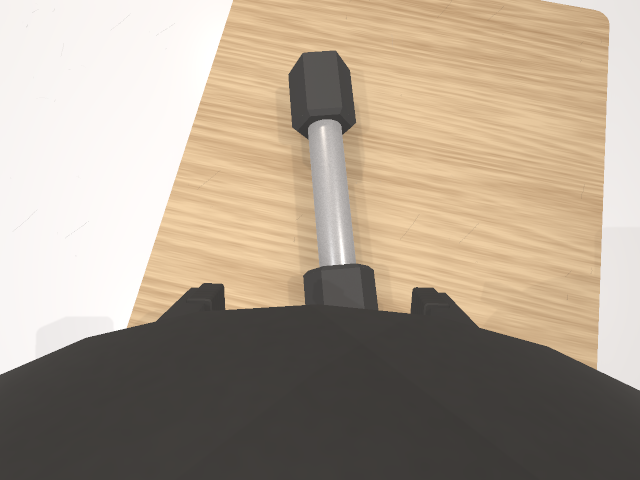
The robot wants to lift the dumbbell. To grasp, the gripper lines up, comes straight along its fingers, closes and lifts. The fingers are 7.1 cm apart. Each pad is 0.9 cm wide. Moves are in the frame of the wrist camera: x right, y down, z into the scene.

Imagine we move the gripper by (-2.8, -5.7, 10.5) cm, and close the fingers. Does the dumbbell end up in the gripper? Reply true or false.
false

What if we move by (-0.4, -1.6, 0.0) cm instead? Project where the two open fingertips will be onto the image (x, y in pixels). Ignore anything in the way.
(214, 257) and (400, 260)

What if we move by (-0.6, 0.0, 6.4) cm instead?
(246, 278) and (369, 280)

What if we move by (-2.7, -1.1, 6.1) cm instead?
(208, 259) and (333, 261)

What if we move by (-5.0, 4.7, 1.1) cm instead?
(113, 406) and (284, 409)

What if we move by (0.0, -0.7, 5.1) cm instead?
(252, 267) and (384, 270)

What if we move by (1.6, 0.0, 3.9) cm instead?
(280, 284) and (422, 287)

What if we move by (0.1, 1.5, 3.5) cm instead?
(248, 315) and (394, 318)

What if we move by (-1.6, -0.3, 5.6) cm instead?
(225, 273) and (353, 276)
